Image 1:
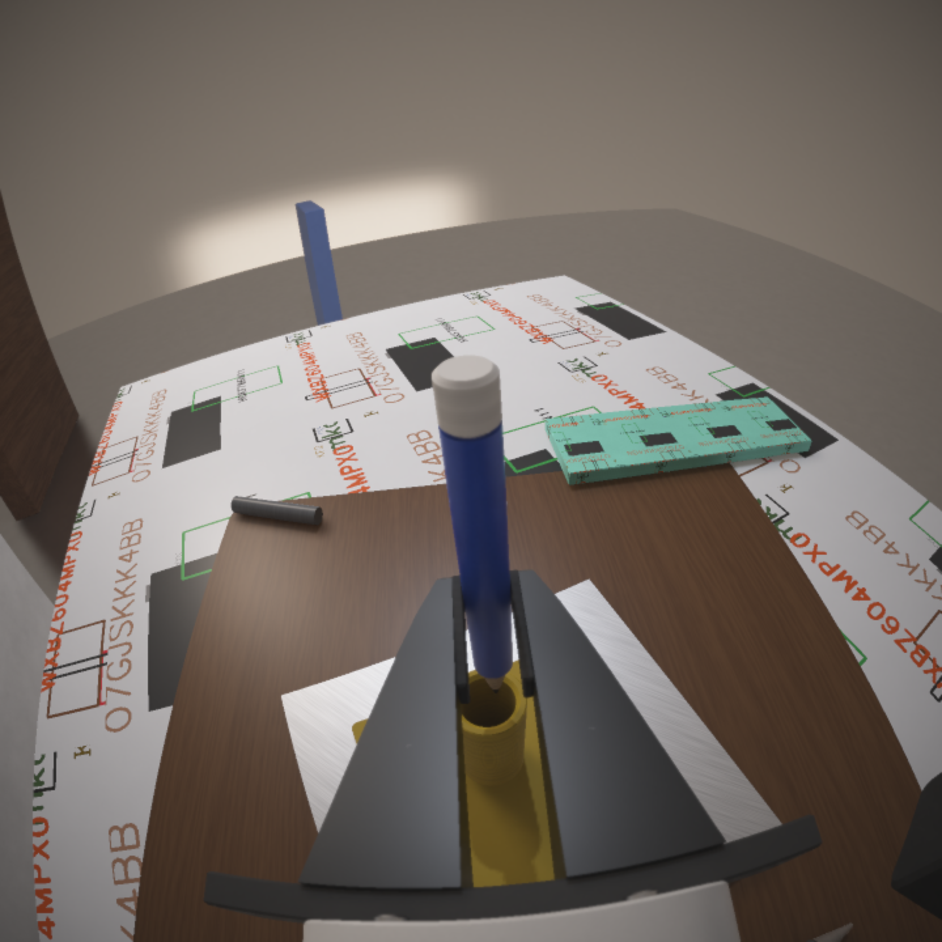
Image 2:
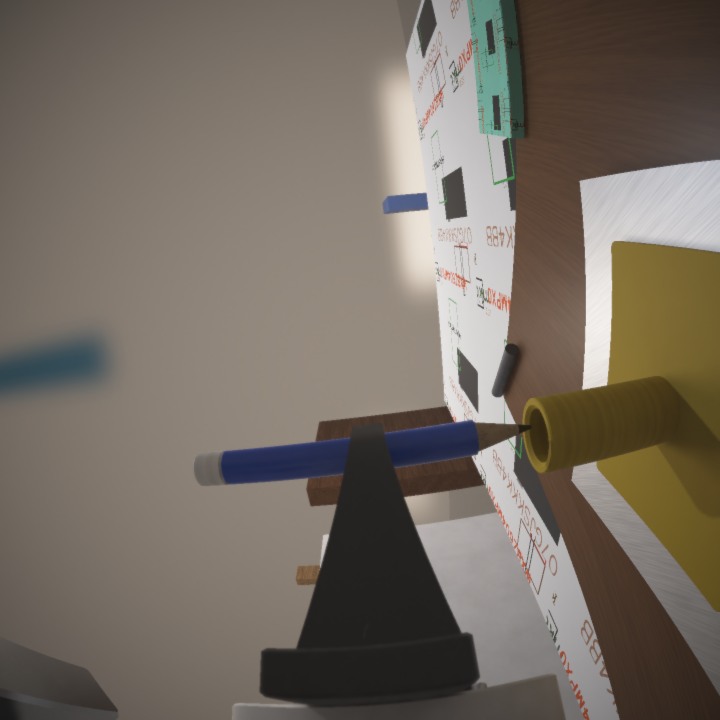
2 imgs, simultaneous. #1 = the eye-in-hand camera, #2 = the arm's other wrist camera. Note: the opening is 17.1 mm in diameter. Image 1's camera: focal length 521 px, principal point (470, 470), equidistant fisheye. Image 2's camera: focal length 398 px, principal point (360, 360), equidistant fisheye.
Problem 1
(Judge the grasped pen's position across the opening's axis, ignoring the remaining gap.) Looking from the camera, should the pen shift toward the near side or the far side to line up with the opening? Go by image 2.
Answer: Far side
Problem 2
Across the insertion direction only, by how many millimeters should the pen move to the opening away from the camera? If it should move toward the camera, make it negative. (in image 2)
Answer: +1.1 mm
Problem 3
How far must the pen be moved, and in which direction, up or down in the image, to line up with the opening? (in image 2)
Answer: 3.1 mm down
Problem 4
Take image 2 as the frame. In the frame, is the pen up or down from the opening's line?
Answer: It's up from the line in the frame.
